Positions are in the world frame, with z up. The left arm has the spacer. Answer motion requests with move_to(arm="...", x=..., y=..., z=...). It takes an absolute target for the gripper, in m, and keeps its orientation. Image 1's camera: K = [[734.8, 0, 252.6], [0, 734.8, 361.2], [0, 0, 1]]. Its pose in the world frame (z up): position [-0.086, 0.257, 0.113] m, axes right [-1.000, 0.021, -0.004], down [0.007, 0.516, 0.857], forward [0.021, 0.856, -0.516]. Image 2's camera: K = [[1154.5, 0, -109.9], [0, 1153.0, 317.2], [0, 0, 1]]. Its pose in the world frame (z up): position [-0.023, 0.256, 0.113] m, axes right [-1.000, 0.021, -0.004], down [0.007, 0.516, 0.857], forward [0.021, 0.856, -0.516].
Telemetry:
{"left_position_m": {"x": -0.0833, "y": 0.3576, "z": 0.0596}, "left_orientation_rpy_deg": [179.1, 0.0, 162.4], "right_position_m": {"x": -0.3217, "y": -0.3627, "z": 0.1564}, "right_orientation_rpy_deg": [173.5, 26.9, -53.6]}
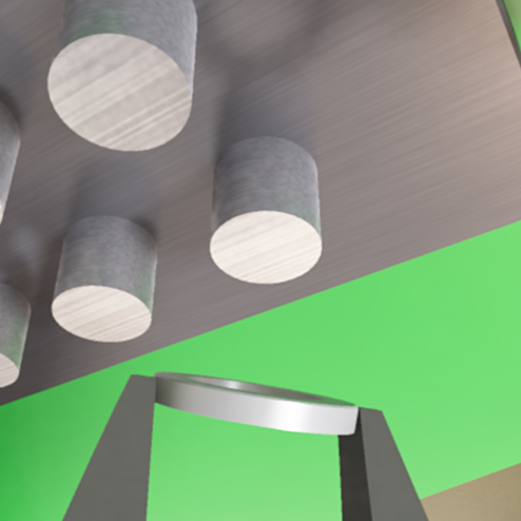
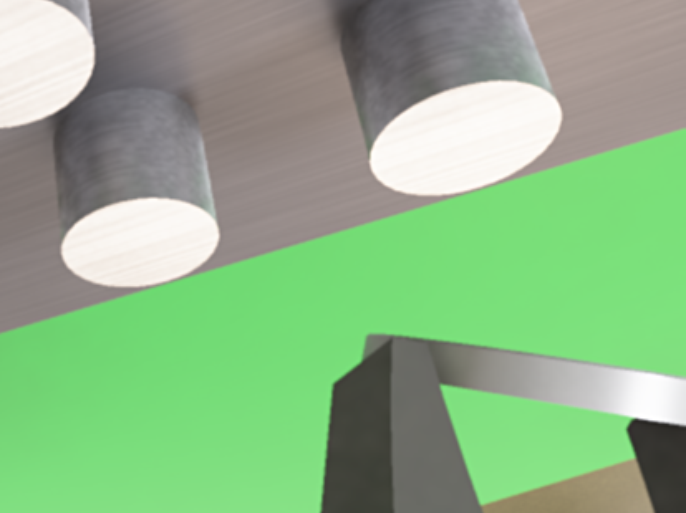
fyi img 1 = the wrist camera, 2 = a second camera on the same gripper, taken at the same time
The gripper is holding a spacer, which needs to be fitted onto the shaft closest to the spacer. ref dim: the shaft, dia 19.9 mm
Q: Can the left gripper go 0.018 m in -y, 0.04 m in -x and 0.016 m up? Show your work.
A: Now at {"x": -0.0833, "y": 0.3576, "z": 0.0596}
Move by {"x": -0.0400, "y": -0.0180, "z": 0.0160}
x: -0.0833 - 0.0400 = -0.1233
y: 0.3576 - 0.0180 = 0.3396
z: 0.0596 + 0.0160 = 0.0756
Final answer: move_to(arm="left", x=-0.1233, y=0.3396, z=0.0756)

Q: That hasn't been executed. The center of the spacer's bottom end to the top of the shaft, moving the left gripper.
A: move_to(arm="left", x=-0.0849, y=0.3610, z=0.0294)
